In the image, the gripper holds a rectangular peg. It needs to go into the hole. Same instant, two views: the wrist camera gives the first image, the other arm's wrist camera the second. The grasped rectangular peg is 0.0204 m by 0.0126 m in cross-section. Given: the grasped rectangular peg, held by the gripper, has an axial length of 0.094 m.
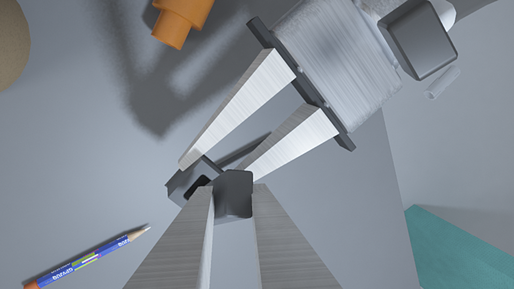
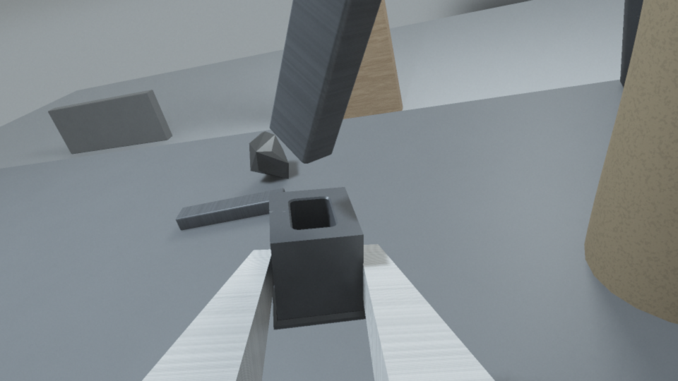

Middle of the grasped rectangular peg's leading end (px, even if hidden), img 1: [197, 211]
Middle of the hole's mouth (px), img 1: [199, 190]
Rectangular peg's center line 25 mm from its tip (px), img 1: [205, 208]
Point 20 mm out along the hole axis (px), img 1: [203, 199]
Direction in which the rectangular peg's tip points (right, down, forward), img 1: [-0.34, 0.26, 0.90]
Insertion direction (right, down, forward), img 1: [-0.26, -0.18, 0.95]
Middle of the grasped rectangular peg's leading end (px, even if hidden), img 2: [300, 141]
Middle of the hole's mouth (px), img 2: [311, 211]
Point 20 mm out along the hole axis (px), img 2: [308, 156]
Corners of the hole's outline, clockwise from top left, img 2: [289, 199], [328, 196], [337, 225], [292, 229]
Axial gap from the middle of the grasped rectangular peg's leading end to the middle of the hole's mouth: 22.4 mm
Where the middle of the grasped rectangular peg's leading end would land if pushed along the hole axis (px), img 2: [303, 202]
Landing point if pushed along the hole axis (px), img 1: [194, 200]
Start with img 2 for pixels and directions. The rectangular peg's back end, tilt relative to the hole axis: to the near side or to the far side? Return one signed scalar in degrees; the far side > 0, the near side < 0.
-22
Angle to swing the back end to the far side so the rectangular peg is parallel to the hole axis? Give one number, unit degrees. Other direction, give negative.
22
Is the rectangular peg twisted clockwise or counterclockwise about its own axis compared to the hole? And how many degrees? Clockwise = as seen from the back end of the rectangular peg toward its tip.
35° counterclockwise
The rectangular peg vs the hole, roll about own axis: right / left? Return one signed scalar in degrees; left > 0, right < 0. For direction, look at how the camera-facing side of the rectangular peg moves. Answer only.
-35
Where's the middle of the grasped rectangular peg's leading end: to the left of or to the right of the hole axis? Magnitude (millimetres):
2.5 mm left
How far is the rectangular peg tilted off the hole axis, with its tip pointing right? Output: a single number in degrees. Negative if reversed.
-14
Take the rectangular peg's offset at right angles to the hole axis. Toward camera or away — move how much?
7.9 mm toward the camera.
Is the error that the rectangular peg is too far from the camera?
Yes
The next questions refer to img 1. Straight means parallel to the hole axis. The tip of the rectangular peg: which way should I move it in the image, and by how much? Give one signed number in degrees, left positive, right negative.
-12°
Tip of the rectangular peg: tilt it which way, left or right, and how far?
12° to the right
